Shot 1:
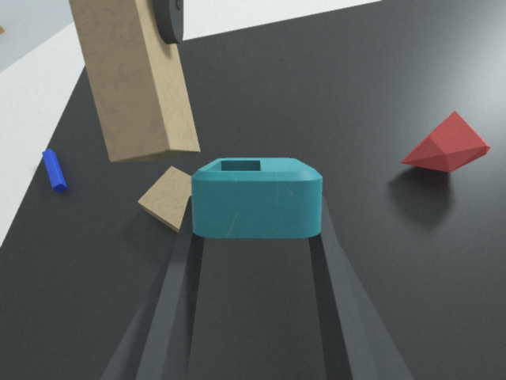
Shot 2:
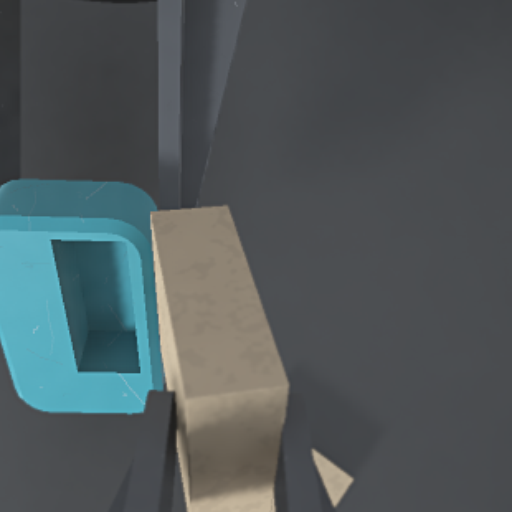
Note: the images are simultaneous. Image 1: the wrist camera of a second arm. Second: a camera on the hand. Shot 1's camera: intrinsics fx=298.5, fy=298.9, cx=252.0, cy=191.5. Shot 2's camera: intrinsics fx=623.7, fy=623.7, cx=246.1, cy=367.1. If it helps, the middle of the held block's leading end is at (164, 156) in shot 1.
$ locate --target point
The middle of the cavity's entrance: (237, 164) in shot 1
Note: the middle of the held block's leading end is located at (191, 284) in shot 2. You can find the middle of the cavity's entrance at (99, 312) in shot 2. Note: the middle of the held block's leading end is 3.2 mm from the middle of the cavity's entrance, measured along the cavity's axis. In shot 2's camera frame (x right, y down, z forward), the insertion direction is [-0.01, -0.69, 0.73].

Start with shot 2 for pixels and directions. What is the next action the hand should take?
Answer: Tilt the held block's tail end 12.1° left, pivoting on its leading end. Shift the held block 16.3 mm left and 13.7 mm away from the camera. Then slide it straight in.
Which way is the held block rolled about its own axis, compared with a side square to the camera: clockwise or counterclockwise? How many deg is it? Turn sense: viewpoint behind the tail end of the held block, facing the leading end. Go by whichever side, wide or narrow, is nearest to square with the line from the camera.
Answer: clockwise, 9.1°
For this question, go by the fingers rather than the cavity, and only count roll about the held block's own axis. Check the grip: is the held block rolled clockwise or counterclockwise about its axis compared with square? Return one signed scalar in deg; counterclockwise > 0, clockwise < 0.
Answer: -0.4
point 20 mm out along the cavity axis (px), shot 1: (236, 95)
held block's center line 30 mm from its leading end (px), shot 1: (137, 40)
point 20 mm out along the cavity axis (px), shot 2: (81, 382)
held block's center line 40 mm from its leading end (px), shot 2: (231, 457)
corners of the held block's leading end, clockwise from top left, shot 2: (149, 211), (227, 204), (224, 342), (160, 349)
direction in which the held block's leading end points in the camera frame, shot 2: [-0.21, -0.72, 0.66]
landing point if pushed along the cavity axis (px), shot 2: (192, 274)
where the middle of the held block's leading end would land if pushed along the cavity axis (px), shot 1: (165, 168)
